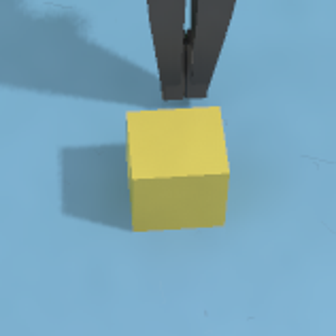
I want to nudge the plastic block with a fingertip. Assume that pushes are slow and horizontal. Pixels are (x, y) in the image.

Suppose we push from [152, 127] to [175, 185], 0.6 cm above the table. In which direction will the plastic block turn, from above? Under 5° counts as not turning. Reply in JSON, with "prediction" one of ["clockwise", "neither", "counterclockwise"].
{"prediction": "neither"}
